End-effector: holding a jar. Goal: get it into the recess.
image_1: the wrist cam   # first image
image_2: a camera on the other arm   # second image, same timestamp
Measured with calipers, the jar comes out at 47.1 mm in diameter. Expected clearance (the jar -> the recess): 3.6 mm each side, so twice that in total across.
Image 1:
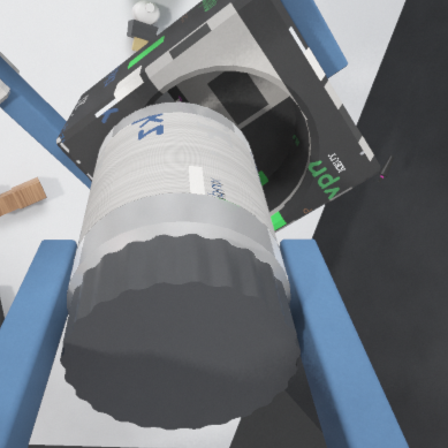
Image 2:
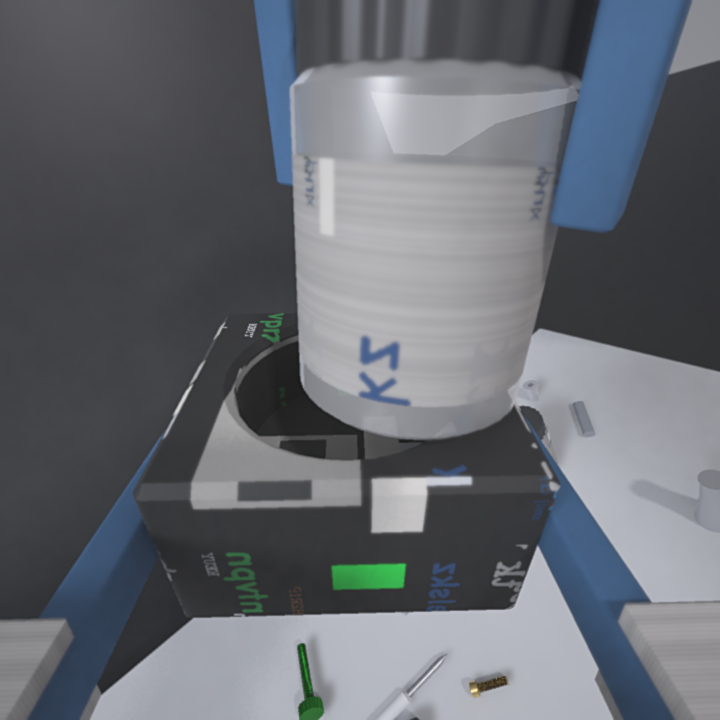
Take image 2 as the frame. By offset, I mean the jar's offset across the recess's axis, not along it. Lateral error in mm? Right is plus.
13.5 mm

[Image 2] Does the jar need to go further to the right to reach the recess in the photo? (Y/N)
N

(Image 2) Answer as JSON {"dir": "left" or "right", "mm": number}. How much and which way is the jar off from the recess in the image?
{"dir": "right", "mm": 13.5}

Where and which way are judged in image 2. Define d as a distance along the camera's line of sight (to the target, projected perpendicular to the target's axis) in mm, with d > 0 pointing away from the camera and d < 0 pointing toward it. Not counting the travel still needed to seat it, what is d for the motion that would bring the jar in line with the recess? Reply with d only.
5.8

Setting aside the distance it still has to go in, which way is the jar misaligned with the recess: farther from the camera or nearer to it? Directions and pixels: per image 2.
Nearer

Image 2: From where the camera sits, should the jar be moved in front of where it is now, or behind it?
behind

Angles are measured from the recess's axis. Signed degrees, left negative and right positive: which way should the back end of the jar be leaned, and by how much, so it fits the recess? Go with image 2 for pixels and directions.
-1.6°

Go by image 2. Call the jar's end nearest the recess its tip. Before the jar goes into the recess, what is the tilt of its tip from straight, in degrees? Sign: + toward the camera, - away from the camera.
+5.2°
